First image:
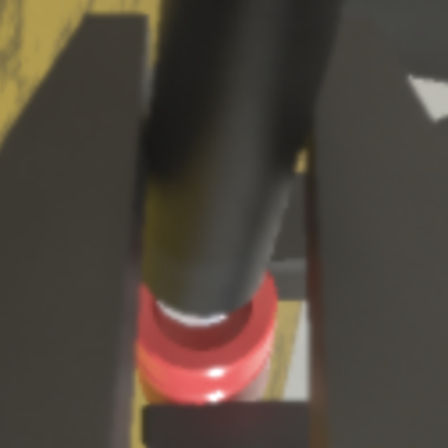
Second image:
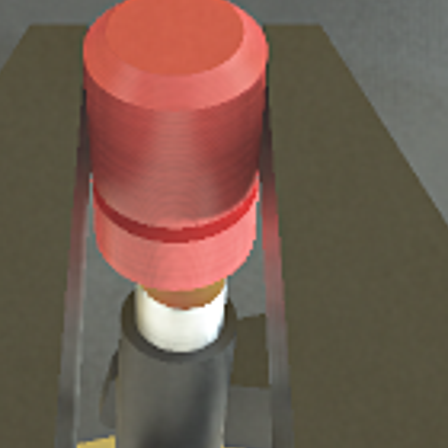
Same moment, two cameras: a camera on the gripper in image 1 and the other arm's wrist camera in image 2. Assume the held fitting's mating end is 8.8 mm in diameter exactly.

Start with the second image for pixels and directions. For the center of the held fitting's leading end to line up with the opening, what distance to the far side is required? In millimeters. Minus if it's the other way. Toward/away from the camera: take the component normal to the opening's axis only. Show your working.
The second image: tip at (182, 277), opening at (174, 229)
The first image: tip at (196, 281), opening at (201, 300)
Let g be the gap along the axis, d the offset away from the second image's camera, and s the offset to the right in the second image
s ≈ 0.7 mm
In the second image it looks 4.6 mm out along the axis: 0.65 g - 0.76 d = 4.6
In the first image it looks -0.4 mm across the axis (right is positive): -1.0 d - 0.04 s = -0.4
Solving: g = 7.5 mm, d = 0.4 mm
So: -0.4
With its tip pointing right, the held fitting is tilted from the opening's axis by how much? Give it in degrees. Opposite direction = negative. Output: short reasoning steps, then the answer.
Tip at (182, 277)
20 mm back along its center line: (171, 407)
If it were straight, that would be at (181, 393)
The difference has a component of 10.2 px left
At about 9.27 px/mm, that's 10.2 / 9.27 = 1.1 mm
Its rear end leans asin(1.1 / 20) = 3° that way, so its tip points right
So: 3
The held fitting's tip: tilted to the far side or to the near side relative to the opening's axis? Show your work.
Tip at (182, 277)
20 mm back along its center line: (171, 407)
If it were straight, that would be at (181, 393)
The difference has a component of 13.8 px to the near side
At about 8.03 px/mm, that's 13.8 / 8.03 = 1.7 mm
Its rear end leans asin(1.7 / 20) = 5° that way, so its tip points to the far side
So: Far side
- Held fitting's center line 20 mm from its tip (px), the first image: (216, 181)
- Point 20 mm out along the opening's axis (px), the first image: (200, 221)
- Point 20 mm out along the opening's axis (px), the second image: (174, 356)
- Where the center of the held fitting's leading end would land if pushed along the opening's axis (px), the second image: (182, 226)
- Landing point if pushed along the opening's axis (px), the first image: (197, 307)
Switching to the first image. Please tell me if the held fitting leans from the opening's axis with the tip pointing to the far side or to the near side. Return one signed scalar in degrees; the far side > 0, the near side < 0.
-3
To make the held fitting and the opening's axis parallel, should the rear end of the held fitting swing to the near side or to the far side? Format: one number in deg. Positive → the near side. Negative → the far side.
3
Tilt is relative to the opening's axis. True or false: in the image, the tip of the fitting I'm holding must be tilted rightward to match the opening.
True
